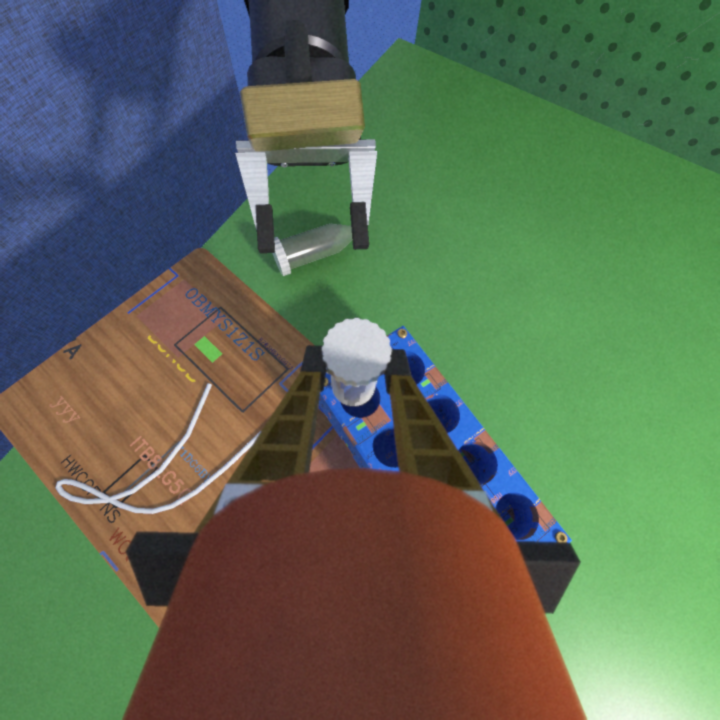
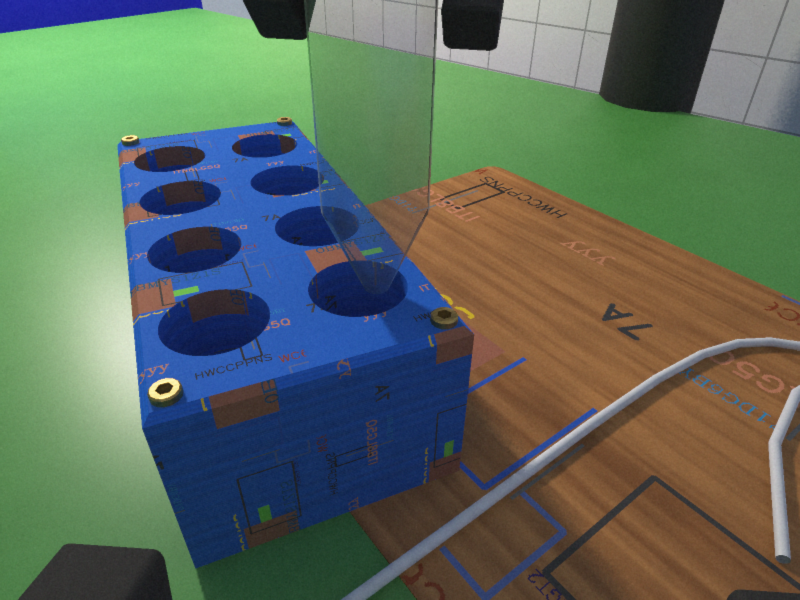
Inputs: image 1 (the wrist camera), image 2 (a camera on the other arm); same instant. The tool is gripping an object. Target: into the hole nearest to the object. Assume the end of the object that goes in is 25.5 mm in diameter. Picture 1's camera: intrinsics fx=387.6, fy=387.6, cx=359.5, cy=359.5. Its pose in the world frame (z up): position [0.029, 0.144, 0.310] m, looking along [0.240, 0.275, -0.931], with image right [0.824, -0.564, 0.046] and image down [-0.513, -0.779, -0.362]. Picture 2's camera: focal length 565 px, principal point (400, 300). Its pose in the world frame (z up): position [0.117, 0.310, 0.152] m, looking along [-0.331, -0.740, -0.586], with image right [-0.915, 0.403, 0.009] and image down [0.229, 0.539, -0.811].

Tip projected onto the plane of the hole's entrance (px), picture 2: (376, 291)
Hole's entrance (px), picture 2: (358, 286)
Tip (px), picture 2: (376, 287)
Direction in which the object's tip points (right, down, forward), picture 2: [-0.01, 0.81, 0.59]
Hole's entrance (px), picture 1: (360, 398)
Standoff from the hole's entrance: 1.3 mm
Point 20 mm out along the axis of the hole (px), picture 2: (355, 218)

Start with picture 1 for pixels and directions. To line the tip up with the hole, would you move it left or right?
Right

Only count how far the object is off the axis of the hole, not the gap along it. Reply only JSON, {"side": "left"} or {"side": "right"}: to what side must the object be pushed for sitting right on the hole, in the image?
{"side": "right"}
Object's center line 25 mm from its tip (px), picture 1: (353, 383)
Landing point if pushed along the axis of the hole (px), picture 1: (352, 396)
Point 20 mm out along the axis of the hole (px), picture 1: (361, 388)

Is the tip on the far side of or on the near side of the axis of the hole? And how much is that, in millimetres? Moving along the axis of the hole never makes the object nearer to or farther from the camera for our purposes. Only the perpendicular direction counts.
Far side, 0.5 mm
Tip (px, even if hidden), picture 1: (352, 395)
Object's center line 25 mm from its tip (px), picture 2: (375, 198)

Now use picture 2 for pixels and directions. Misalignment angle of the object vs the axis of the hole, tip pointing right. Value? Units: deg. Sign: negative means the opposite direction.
0

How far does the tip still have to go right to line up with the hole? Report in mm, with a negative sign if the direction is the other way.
-4.8

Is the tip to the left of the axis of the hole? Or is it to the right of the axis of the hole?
Right
